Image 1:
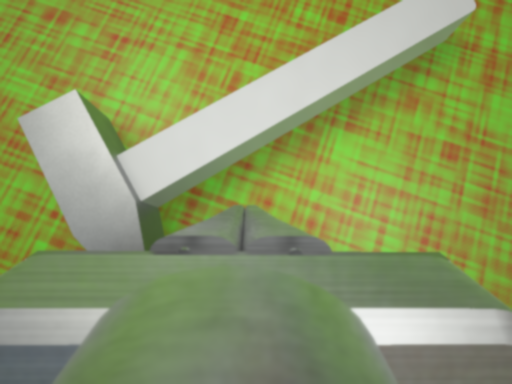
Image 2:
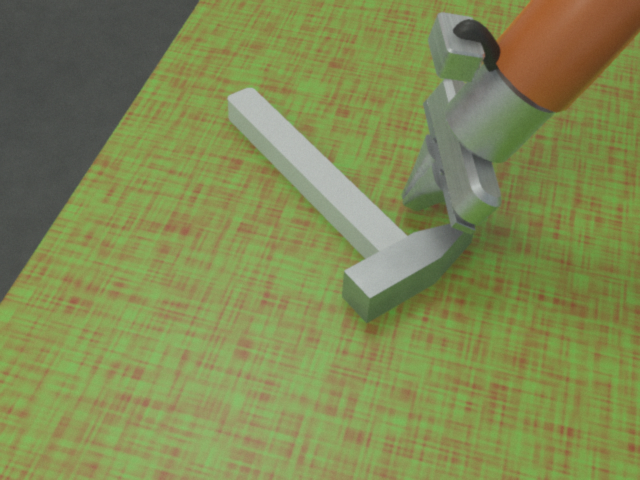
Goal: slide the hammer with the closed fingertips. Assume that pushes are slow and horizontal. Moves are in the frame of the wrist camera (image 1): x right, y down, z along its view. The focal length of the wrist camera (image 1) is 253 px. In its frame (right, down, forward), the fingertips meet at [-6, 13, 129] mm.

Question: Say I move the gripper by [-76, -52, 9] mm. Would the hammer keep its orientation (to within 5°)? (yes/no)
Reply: no
